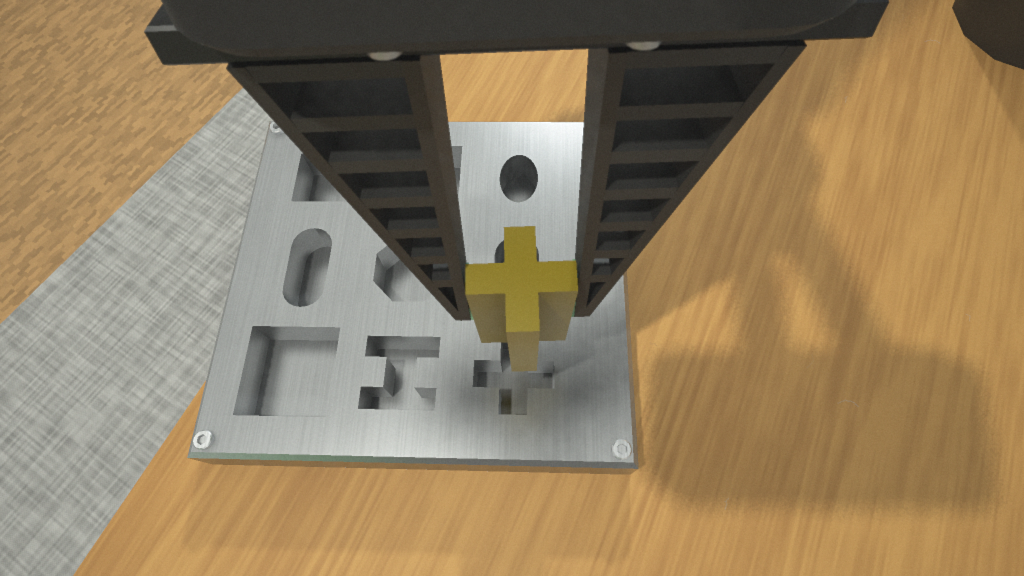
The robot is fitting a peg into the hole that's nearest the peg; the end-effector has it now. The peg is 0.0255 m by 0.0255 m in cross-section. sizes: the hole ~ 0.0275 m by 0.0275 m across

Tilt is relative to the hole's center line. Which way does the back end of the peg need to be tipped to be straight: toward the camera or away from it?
The back end needs to be tipped away from the camera.
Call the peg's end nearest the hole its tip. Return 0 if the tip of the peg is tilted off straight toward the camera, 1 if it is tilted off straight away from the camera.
1
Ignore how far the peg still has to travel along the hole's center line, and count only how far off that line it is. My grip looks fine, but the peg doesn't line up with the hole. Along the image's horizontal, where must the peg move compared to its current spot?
To the left of it.
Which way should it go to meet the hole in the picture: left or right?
Left
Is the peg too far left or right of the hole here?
right
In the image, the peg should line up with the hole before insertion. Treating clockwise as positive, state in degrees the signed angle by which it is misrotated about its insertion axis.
-2.8°
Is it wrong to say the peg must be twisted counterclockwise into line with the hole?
Yes
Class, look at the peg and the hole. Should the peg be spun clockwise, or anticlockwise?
clockwise
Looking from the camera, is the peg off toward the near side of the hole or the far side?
Far side
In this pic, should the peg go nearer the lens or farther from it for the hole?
Nearer
